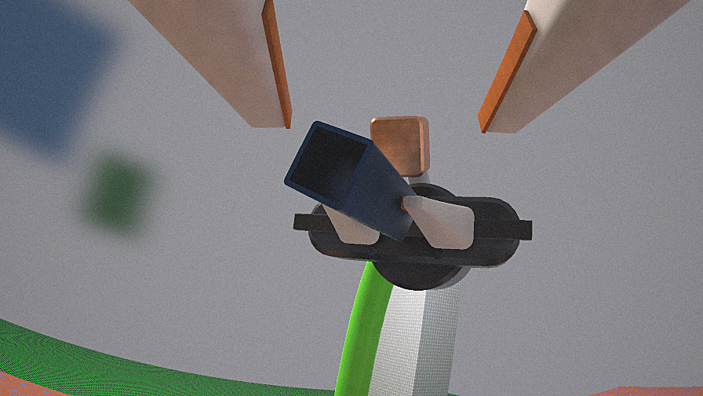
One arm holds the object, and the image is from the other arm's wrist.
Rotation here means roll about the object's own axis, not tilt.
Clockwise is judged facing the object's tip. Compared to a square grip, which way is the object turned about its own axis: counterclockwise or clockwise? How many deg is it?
22 deg clockwise

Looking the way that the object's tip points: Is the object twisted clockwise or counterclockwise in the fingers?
Counterclockwise

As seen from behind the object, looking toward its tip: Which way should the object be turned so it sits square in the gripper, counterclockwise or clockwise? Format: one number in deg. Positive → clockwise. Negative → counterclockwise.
22

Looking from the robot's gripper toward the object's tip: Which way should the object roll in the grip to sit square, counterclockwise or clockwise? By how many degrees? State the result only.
22 deg clockwise

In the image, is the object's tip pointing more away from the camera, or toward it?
Toward
